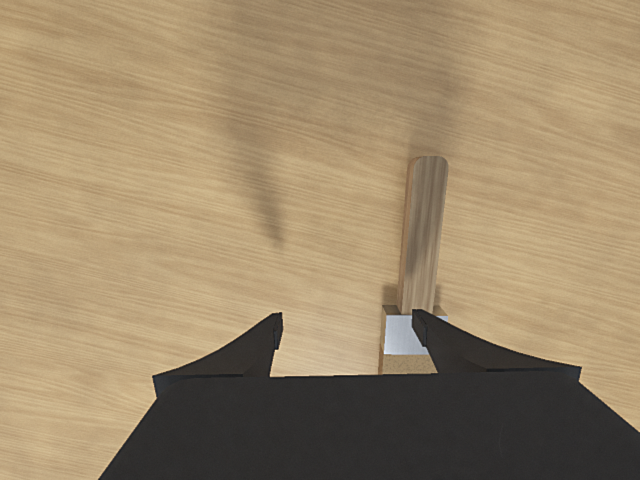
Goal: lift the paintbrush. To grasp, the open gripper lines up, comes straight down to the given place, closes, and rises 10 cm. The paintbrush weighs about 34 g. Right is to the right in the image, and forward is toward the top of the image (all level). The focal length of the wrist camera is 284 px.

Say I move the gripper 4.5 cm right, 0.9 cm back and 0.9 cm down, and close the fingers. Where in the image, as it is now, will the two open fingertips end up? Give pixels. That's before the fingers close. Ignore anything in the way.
[365, 327] and [487, 324]

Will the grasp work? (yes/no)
no

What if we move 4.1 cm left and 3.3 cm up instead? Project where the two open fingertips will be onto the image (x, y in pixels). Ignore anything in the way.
[173, 362] and [336, 358]

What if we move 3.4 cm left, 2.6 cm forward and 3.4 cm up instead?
[179, 304] and [353, 300]

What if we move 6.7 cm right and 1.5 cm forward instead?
[414, 294] and [548, 290]
